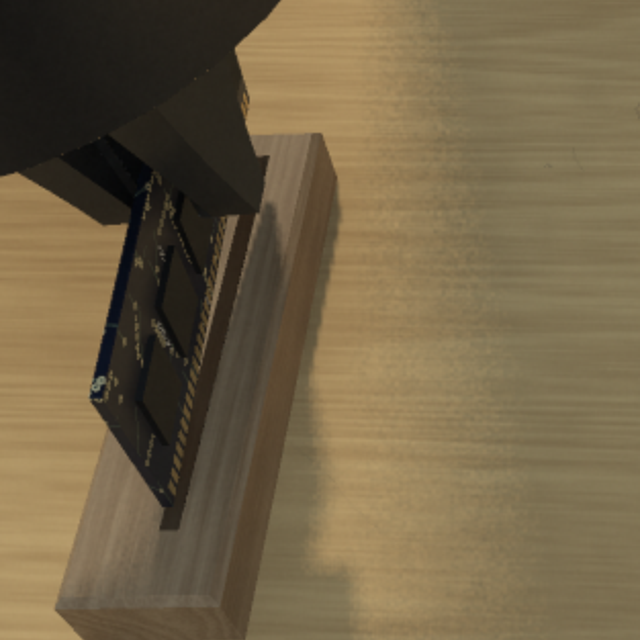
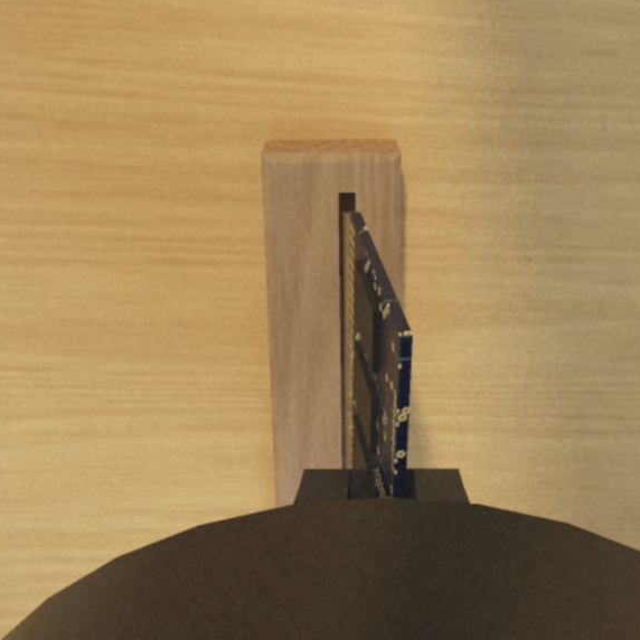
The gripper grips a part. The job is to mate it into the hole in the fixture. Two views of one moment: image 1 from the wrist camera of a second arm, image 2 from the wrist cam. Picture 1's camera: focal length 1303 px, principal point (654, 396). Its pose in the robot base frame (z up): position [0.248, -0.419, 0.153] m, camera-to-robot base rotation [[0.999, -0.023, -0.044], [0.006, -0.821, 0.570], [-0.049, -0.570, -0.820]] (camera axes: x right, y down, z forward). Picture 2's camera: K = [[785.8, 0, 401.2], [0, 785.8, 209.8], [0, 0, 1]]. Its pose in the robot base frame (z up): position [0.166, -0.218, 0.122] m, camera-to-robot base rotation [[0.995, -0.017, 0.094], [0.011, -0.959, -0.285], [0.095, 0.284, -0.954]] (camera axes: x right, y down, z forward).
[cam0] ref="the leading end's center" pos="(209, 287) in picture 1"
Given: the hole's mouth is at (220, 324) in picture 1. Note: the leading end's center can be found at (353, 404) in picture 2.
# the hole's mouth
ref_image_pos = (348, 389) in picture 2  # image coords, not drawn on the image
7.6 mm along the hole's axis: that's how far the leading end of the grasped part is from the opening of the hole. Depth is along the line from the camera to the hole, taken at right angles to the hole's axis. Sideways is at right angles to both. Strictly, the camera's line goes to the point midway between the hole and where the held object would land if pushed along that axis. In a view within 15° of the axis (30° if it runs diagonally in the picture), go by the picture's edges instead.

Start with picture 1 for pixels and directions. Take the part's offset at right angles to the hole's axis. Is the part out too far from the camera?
Yes

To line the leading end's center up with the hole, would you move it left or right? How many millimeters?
Left, 1 mm

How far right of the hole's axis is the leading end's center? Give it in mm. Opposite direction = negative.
1

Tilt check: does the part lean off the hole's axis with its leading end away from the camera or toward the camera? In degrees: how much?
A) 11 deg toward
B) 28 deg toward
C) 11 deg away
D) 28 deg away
C

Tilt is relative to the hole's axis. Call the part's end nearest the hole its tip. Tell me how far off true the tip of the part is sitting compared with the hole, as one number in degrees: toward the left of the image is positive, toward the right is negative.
2°

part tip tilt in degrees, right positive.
-2
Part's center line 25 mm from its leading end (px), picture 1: (170, 193)
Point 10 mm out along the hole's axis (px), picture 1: (199, 284)
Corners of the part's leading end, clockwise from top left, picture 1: (239, 107), (248, 107), (175, 497), (164, 497)
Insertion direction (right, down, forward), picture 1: [0.05, 0.57, 0.82]
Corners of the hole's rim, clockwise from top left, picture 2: (338, 194), (355, 194), (357, 558), (342, 558)
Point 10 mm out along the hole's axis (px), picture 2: (350, 418)
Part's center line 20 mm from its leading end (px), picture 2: (375, 486)
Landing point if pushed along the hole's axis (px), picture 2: (351, 382)
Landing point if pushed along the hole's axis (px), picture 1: (225, 317)

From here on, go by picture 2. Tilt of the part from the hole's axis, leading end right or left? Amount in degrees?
Left, 7 deg

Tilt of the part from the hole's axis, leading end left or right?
Left

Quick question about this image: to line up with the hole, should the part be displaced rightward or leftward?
It should be displaced leftward.

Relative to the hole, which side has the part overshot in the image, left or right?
Right

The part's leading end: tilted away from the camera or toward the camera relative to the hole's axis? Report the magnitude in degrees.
Toward, 8 deg

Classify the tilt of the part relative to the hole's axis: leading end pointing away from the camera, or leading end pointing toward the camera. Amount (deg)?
Toward, 8 deg
